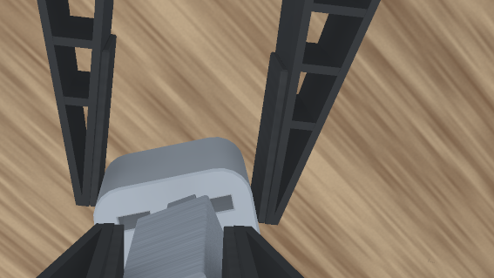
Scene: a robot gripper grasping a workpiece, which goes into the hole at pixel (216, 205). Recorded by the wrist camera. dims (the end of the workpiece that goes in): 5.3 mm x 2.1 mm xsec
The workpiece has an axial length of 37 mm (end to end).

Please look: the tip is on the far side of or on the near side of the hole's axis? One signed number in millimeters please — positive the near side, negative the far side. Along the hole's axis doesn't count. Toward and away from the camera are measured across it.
2.0
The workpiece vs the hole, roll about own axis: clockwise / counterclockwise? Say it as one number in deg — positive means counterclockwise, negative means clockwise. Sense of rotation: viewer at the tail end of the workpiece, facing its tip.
10
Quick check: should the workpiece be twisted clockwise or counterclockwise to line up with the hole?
clockwise
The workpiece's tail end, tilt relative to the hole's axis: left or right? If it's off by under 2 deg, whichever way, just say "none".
Left
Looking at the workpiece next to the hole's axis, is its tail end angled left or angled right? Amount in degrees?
Left, 3 deg
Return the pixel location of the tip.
(183, 203)
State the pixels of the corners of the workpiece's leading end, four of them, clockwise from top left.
(167, 203), (195, 193), (199, 203), (172, 213)
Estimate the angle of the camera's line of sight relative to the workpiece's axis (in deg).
23 deg
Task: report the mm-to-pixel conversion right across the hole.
5.4
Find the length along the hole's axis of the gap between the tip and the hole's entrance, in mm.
3.0 mm
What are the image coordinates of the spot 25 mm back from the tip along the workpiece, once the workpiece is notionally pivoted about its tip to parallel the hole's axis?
(184, 267)
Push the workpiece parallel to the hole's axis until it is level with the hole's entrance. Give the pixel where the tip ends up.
(183, 197)
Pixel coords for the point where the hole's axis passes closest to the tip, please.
(217, 211)
